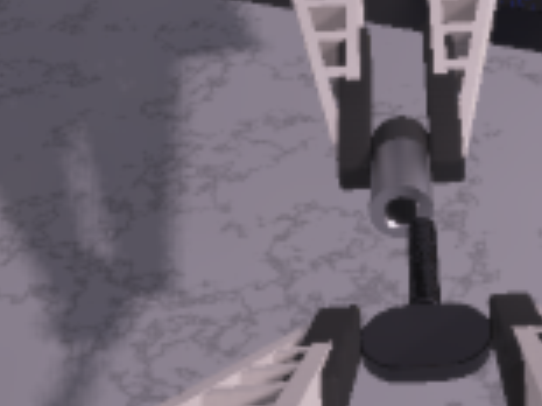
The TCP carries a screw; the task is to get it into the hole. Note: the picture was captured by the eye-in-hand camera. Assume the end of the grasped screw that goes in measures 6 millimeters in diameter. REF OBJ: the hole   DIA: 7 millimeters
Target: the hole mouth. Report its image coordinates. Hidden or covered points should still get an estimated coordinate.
(401, 212)
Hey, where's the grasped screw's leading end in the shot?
(421, 227)
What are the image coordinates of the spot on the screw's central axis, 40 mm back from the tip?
(427, 365)
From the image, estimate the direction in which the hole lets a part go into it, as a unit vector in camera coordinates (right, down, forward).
[-0.07, -0.46, 0.89]
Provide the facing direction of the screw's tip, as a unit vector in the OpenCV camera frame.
[-0.07, -0.46, 0.89]
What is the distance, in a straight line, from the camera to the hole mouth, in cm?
20.9 cm
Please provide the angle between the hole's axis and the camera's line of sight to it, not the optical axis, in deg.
35 degrees
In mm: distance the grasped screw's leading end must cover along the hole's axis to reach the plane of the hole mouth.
6.0 mm
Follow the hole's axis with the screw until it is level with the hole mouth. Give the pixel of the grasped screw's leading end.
(421, 211)
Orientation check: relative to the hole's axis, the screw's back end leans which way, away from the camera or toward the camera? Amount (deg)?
0 degrees
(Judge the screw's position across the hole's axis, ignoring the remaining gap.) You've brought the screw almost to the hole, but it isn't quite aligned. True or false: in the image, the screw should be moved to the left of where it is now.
True
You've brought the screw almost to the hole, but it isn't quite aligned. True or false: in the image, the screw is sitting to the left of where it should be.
False
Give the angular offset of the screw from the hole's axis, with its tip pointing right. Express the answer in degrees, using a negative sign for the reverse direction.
0
